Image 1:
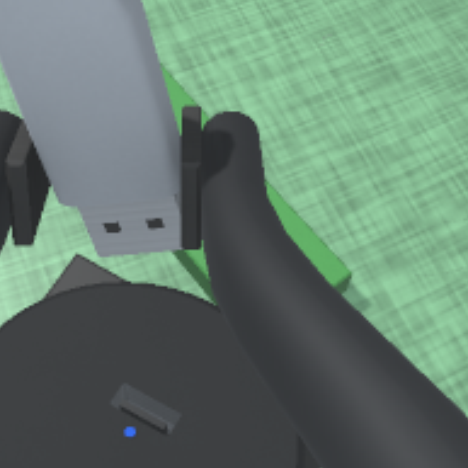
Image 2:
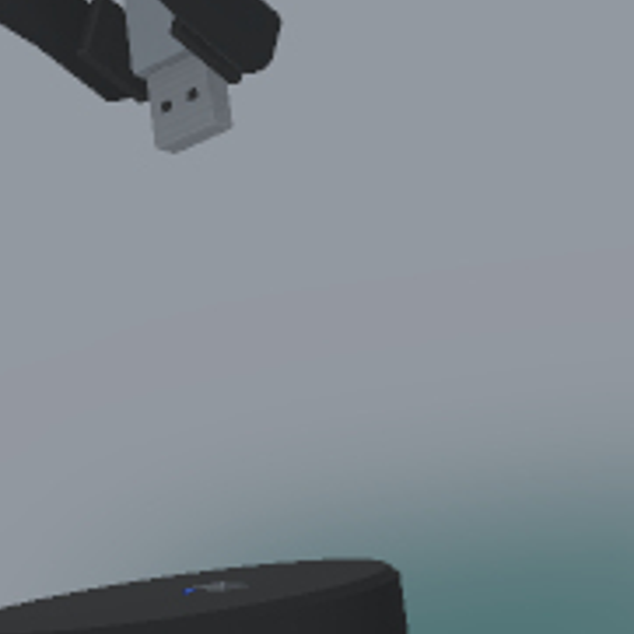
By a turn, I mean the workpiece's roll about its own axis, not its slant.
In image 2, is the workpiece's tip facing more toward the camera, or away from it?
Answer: toward
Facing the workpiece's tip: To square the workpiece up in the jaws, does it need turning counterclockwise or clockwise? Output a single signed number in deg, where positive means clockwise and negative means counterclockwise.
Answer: 1
